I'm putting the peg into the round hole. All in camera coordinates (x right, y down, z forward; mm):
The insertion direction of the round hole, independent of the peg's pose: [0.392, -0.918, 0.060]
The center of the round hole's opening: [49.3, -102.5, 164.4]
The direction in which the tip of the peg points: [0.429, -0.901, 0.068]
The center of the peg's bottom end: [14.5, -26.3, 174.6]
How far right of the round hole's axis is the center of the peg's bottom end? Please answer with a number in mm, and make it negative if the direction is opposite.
-2

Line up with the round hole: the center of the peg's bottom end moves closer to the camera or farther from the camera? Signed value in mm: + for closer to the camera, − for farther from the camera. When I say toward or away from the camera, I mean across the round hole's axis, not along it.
15

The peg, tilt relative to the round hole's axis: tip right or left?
Right
